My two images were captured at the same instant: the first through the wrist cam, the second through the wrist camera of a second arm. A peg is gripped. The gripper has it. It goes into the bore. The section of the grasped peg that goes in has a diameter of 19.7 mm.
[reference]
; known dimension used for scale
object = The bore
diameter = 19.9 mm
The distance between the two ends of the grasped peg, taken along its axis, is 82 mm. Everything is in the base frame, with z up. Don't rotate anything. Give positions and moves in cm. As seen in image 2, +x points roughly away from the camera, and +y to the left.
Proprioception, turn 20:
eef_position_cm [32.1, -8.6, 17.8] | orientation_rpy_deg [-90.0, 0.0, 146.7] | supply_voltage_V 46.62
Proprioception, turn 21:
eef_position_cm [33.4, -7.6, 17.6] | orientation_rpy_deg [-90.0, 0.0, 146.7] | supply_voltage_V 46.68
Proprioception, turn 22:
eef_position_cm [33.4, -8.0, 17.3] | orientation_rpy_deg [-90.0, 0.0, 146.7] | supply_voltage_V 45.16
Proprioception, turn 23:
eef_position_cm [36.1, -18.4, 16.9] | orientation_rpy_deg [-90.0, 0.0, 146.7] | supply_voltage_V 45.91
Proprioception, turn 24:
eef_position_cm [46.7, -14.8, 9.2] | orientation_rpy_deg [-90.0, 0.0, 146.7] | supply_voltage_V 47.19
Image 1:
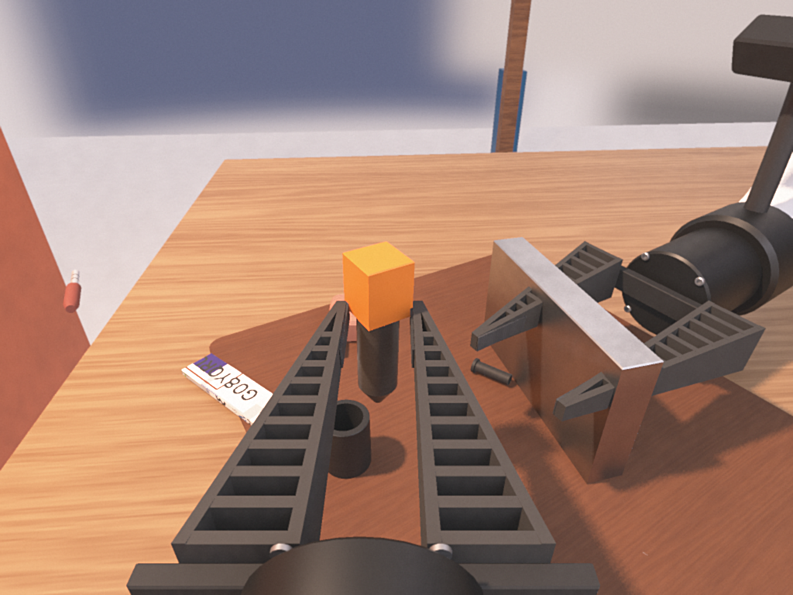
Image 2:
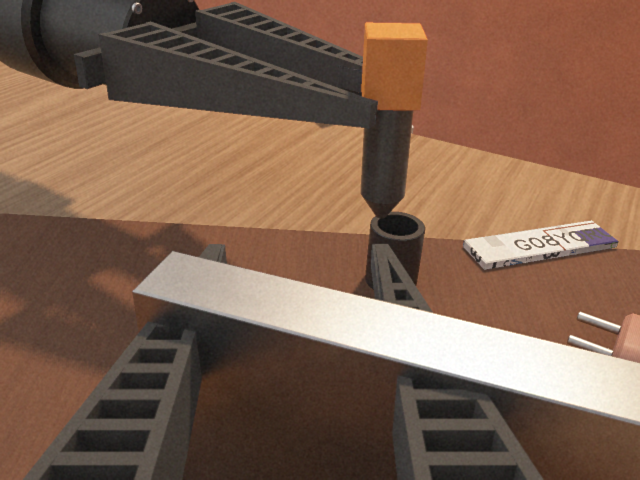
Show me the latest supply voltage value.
47.19 V

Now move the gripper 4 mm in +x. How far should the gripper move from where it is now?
[0.4, 0.0, 0.0]

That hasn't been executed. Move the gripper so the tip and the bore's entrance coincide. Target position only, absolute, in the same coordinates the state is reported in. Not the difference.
[48.1, -15.8, 7.9]
